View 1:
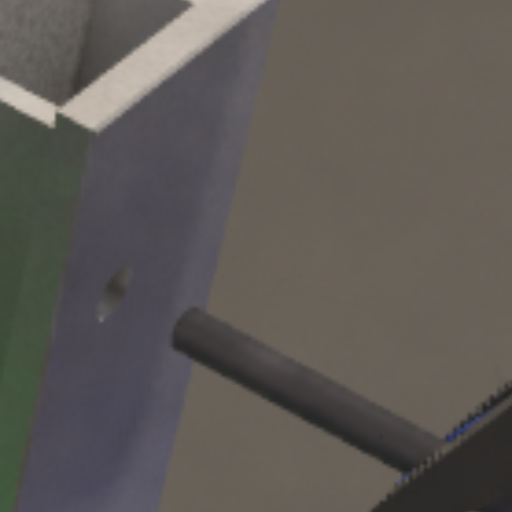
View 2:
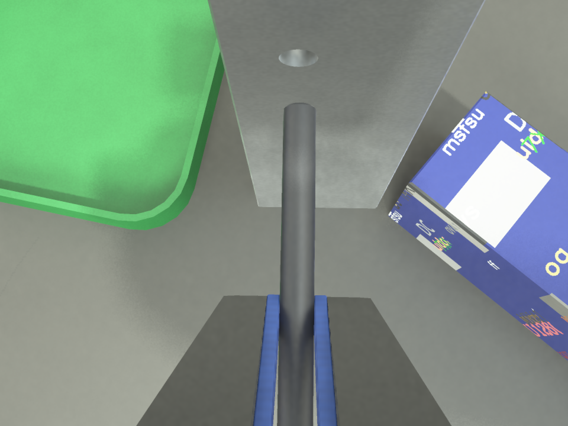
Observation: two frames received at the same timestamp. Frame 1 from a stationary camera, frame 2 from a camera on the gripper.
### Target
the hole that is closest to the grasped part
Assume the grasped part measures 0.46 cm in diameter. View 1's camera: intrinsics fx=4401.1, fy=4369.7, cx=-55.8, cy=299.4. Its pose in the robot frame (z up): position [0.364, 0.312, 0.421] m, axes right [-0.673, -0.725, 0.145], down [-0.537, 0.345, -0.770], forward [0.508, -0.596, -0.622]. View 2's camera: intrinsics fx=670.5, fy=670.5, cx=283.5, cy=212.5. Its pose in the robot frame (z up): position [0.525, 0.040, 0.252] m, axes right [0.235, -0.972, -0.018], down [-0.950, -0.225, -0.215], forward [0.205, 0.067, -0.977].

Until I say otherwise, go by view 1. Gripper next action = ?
It's lined up and straight, so push it straight in.
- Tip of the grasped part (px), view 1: (181, 326)
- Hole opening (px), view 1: (113, 293)
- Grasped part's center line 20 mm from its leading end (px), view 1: (360, 422)
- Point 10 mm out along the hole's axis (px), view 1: (201, 340)
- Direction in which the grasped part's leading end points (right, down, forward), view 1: [-0.81, -0.45, 0.37]
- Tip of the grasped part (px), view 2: (299, 107)
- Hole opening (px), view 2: (298, 58)
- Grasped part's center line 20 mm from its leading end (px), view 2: (297, 246)
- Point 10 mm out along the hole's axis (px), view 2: (297, 124)
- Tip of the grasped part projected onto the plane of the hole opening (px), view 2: (300, 58)
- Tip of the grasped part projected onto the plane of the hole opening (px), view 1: (115, 291)

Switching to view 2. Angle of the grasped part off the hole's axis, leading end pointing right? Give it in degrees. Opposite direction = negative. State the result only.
0

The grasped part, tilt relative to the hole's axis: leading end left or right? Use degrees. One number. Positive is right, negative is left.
0
